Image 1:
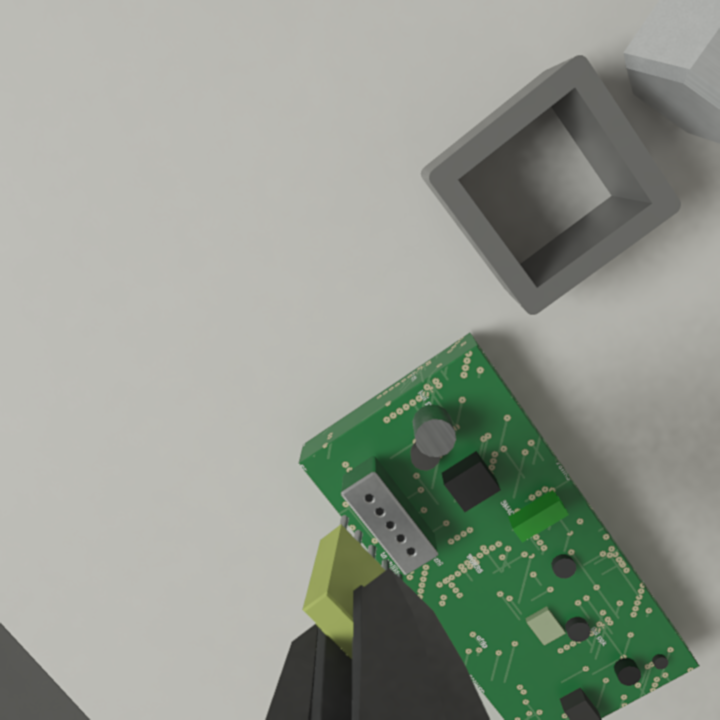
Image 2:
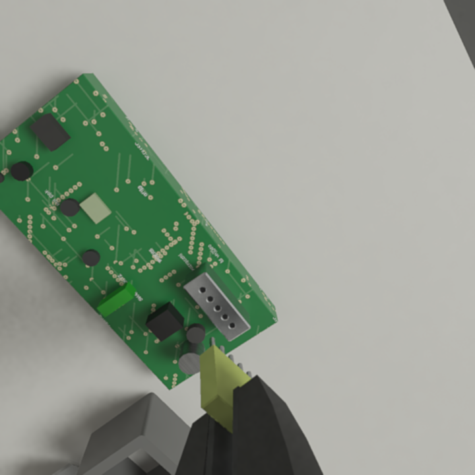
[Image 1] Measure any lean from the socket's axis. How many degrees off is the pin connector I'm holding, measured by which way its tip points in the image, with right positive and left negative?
4°
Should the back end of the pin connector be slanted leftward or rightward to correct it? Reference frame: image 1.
It should be slanted rightward.
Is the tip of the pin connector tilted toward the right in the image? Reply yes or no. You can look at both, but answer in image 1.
yes
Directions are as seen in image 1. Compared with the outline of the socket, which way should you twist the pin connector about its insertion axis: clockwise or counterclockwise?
Twist it clockwise.
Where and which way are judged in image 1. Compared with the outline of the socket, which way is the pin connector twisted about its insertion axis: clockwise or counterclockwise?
It's twisted counterclockwise.
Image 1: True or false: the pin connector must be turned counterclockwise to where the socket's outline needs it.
False
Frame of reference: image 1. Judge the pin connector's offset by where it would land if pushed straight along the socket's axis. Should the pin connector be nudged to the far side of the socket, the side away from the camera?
Yes
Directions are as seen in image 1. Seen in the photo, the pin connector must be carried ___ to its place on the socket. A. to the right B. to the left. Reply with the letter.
A
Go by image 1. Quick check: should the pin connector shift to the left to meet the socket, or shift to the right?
It should shift to the right.
